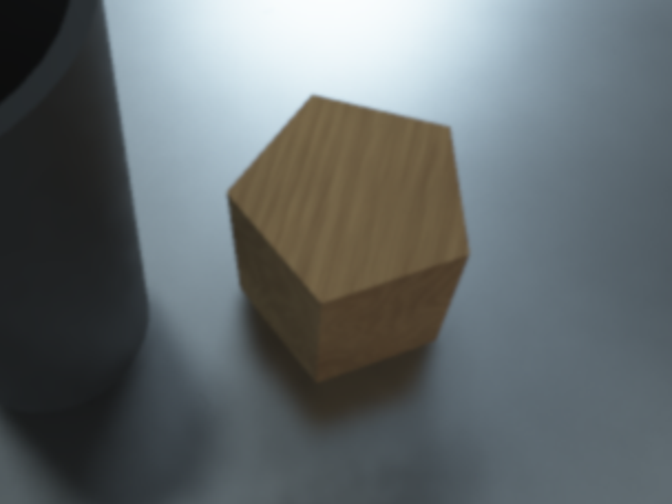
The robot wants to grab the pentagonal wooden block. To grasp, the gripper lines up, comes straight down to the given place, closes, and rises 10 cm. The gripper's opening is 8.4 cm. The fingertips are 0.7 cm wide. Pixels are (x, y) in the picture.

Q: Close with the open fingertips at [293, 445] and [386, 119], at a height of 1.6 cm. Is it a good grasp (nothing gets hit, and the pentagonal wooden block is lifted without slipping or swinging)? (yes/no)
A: yes
